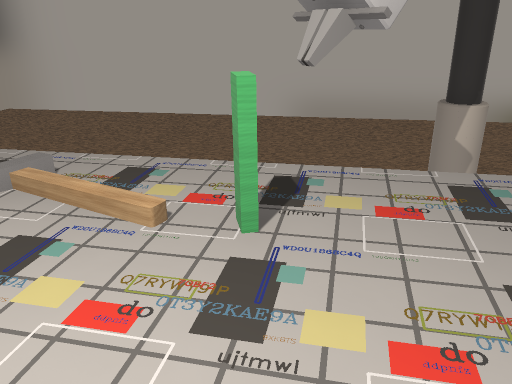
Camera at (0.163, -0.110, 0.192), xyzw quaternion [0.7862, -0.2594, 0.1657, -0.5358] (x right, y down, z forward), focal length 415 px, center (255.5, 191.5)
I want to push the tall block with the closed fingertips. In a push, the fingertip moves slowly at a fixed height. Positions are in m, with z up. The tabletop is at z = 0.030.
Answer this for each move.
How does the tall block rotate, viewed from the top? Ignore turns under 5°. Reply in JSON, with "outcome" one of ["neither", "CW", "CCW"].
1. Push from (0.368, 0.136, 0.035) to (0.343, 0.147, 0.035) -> {"outcome": "CW"}
